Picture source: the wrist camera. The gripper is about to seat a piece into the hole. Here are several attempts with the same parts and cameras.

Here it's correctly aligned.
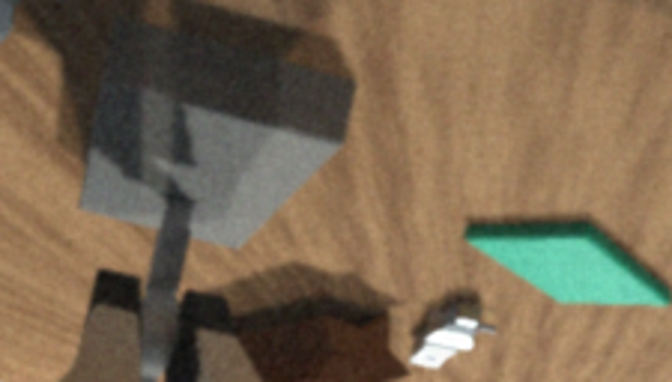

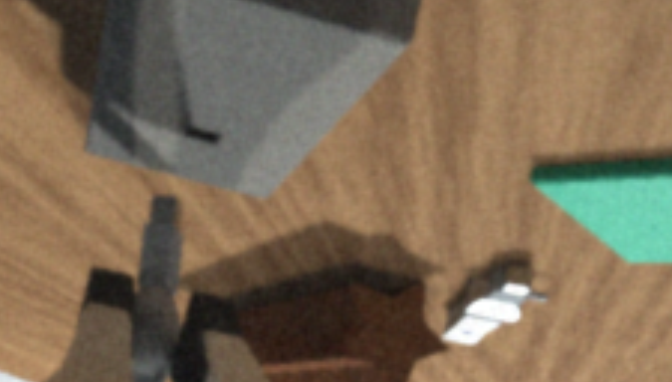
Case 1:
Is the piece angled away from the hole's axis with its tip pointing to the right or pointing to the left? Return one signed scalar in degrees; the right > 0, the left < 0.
-6

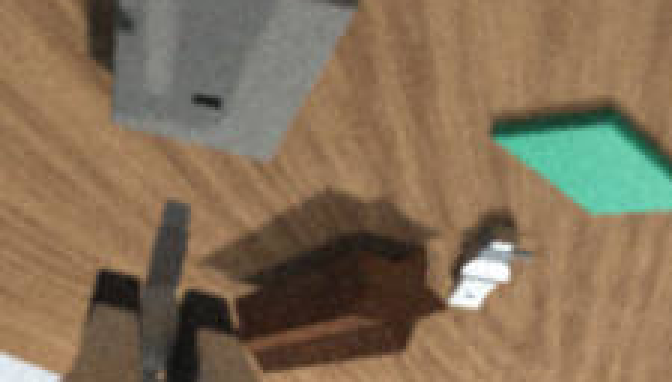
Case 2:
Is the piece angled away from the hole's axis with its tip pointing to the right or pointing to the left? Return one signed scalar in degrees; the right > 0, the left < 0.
-1

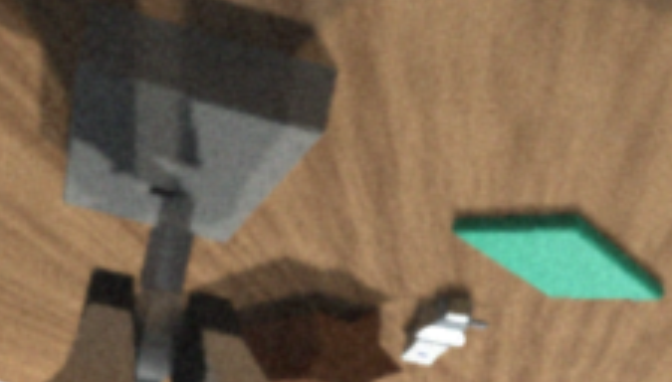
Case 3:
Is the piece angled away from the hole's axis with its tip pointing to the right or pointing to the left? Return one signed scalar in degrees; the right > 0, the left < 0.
-1

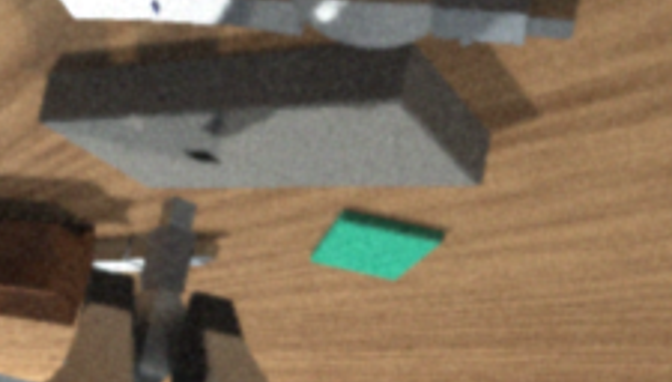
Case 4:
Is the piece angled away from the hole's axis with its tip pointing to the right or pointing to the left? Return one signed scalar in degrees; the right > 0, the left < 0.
0

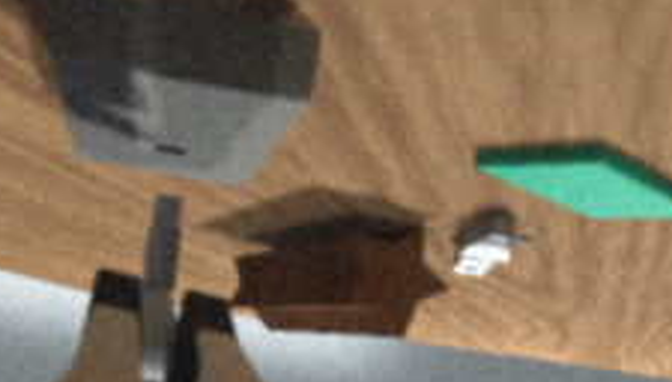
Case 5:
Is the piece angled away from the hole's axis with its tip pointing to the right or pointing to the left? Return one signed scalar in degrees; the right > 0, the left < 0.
-1

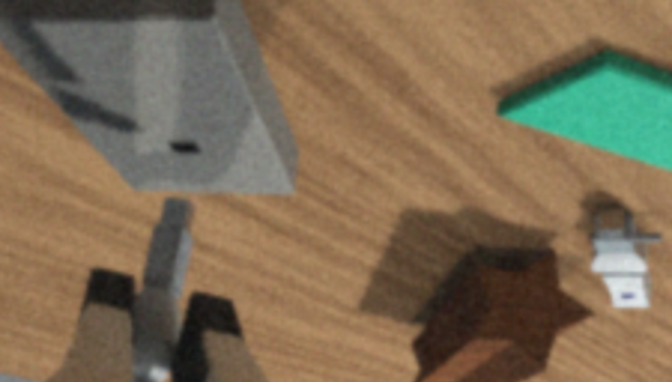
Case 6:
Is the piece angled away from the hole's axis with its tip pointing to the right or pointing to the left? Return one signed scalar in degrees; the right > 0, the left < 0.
6

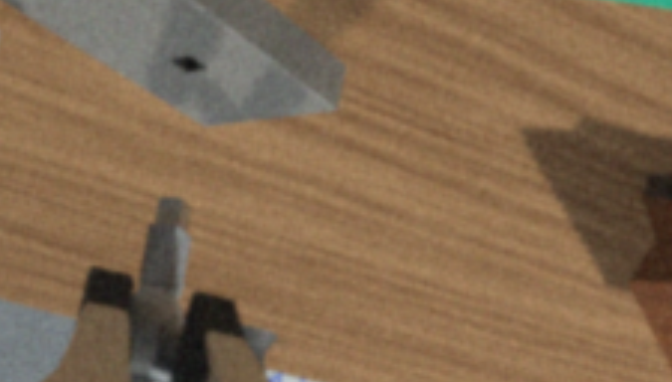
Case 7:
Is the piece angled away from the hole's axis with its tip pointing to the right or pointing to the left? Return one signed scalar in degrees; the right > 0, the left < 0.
-2
